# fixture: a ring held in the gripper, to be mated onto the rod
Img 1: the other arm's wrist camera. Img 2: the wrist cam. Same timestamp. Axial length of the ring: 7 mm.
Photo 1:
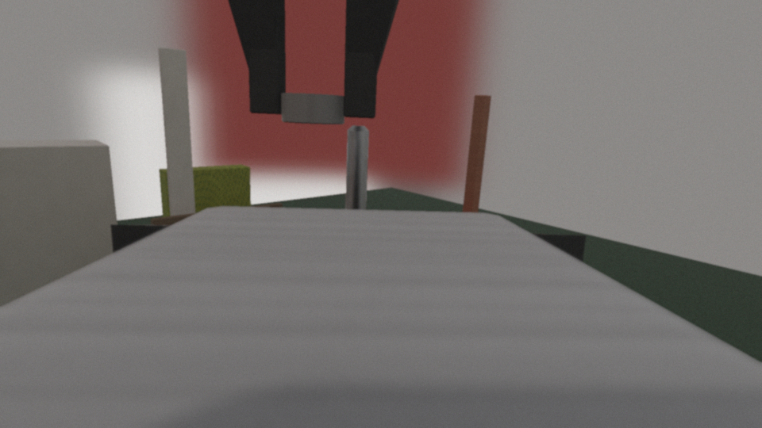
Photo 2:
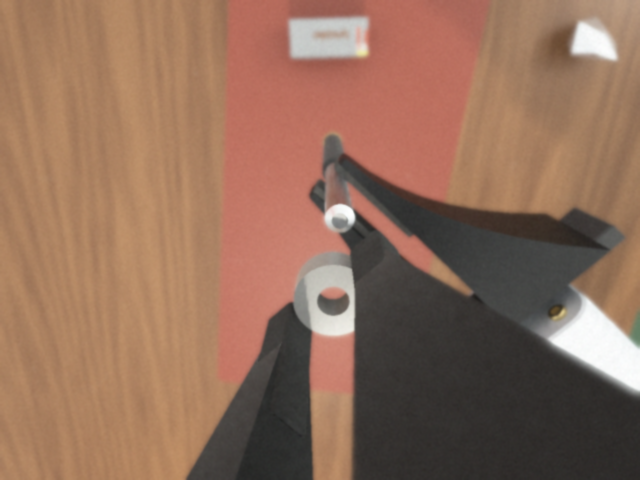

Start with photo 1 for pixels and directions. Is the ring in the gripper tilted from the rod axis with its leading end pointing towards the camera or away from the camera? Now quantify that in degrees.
0.0 degrees
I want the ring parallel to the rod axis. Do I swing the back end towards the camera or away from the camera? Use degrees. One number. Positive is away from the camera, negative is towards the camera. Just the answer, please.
0.0
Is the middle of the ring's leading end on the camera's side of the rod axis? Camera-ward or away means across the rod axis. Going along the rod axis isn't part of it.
Yes
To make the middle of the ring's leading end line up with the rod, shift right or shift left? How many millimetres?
Right, 12.6 mm
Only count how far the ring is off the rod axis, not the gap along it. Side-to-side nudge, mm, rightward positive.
12.6 mm
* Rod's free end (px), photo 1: (358, 125)
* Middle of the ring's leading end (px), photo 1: (313, 122)
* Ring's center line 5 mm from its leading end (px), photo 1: (313, 103)
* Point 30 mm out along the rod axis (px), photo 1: (361, 15)
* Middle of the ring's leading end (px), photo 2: (332, 285)
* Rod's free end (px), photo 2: (339, 220)
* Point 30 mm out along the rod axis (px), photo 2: (346, 286)
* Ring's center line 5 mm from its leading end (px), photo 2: (333, 296)
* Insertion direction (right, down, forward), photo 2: [0.01, -0.35, 0.94]
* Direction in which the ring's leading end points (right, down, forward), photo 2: [0.01, -0.35, 0.94]
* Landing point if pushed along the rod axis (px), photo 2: (332, 284)
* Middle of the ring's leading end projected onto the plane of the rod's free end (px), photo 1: (313, 125)
